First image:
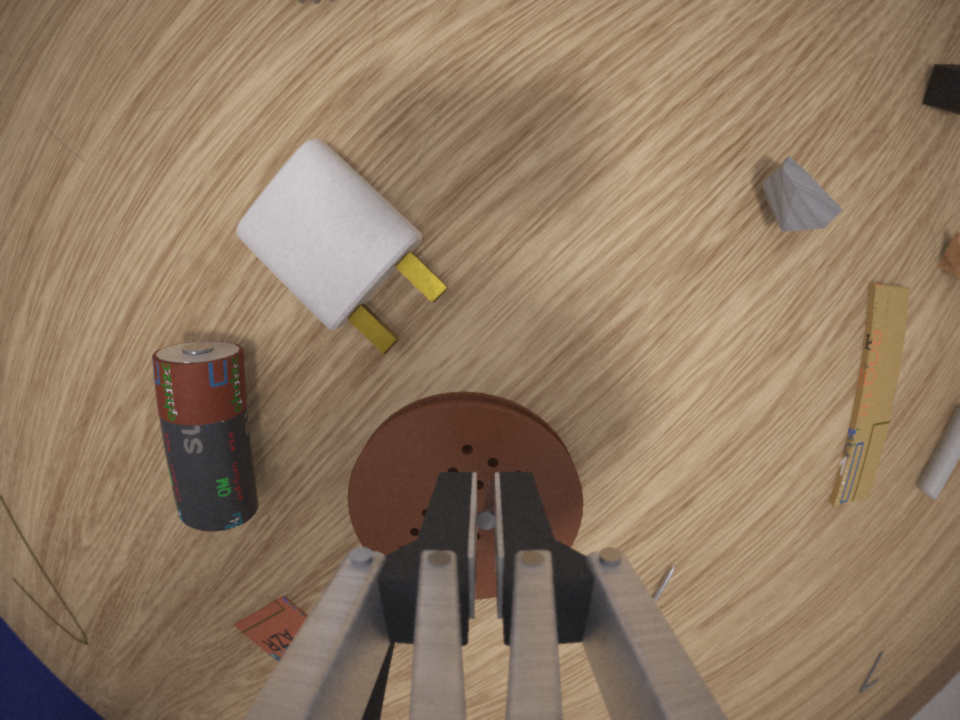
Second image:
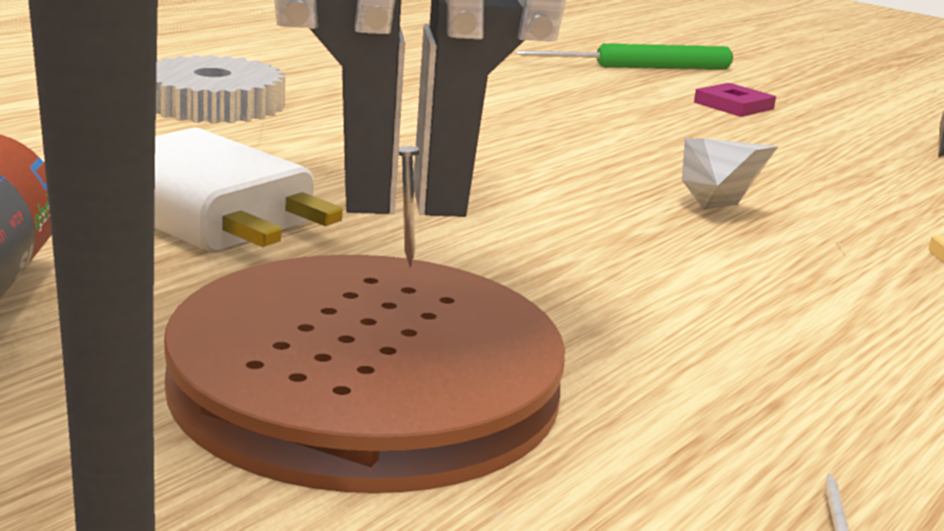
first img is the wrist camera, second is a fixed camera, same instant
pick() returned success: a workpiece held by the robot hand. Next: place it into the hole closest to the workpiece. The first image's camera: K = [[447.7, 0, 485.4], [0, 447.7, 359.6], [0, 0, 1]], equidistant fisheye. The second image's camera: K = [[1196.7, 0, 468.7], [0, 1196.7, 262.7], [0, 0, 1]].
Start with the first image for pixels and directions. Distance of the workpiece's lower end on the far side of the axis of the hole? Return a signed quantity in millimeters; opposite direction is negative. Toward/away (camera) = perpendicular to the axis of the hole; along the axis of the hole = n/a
2.4
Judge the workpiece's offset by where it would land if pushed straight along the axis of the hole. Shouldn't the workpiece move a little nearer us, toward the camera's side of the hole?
Yes
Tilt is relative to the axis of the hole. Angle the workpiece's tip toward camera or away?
toward
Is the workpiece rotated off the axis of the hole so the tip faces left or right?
right
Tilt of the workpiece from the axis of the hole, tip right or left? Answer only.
right
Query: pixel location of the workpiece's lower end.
(492, 479)
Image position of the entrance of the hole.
(493, 462)
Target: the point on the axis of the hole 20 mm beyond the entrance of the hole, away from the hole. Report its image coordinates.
(494, 494)
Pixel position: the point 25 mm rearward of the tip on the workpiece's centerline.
(486, 518)
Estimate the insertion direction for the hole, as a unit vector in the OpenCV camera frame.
[0.00, -0.24, 0.97]
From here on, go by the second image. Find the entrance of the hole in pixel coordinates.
(408, 290)
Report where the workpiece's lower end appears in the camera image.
(410, 267)
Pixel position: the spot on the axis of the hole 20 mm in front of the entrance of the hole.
(413, 206)
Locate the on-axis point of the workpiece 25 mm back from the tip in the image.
(407, 156)
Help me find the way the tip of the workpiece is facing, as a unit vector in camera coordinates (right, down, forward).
[0.01, 0.95, 0.32]
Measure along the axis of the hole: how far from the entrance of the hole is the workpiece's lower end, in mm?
6.8 mm
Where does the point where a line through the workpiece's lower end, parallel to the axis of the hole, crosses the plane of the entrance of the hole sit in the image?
(408, 294)
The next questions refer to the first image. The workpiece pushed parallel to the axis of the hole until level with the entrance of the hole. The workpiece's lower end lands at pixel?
(492, 469)
